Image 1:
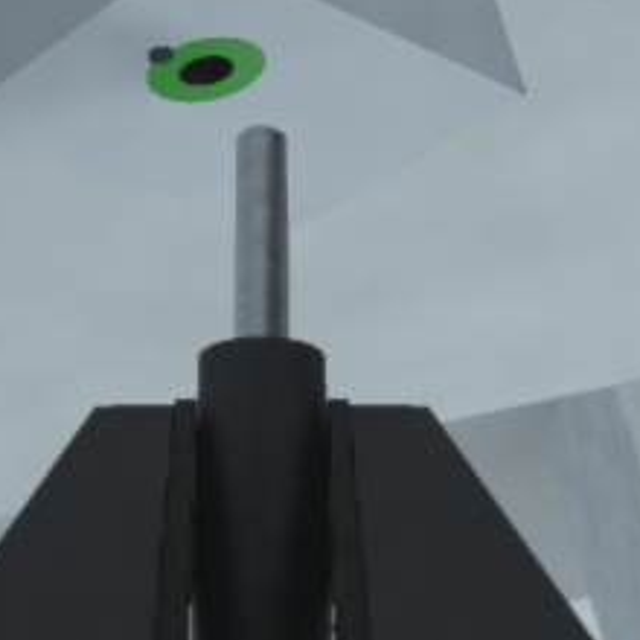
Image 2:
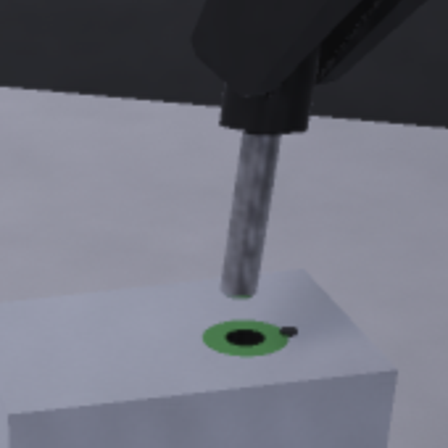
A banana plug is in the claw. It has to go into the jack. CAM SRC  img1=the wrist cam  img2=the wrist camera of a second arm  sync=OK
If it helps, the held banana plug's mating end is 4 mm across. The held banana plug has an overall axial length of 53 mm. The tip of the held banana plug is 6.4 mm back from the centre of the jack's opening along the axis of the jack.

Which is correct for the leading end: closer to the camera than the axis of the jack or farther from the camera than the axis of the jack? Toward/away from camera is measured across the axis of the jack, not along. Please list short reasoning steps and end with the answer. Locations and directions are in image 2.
Image 2: leading end at (237, 296), jack at (245, 338)
Image 1: leading end at (261, 133), jack at (206, 70)
Let g be the gap along the axis, d the offset away from image 2's camera, and s the offset to the right in image 2
s ≈ -1.1 mm
In image 2 it looks 4.5 mm out along the axis: 0.9 g + 0.43 d = 4.5
In image 1 it looks 3.2 mm across the axis (right is positive): -0.94 d - 0.34 s = 3.2
Solving: g = 6.4 mm, d = -3.0 mm
=> closer

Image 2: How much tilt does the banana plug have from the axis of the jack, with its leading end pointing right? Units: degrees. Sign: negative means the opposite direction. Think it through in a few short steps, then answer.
Leading end at (237, 296)
10 mm back along its center line: (251, 204)
If it were straight, that would be at (243, 208)
The difference has a component of 7.7 px right
At about 9.69 px/mm, that's 7.7 / 9.69 = 0.8 mm
Its rear end leans asin(0.8 / 10) = 5° that way, so its leading end points left
=> -5

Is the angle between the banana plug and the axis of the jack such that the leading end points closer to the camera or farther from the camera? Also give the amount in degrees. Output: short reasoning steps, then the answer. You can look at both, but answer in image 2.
Leading end at (237, 296)
10 mm back along its center line: (251, 204)
If it were straight, that would be at (243, 208)
The difference has a component of 5.7 px farther from the camera
At about 3.31 px/mm, that's 5.7 / 3.31 = 1.7 mm
Its rear end leans asin(1.7 / 10) = 10° that way, so its leading end points closer to the camera
=> closer, 10°
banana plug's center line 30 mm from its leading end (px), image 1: (261, 535)
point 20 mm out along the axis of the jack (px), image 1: (253, 305)
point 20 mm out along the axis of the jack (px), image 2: (257, 166)
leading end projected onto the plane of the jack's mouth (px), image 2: (233, 349)
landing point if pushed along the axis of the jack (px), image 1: (246, 62)
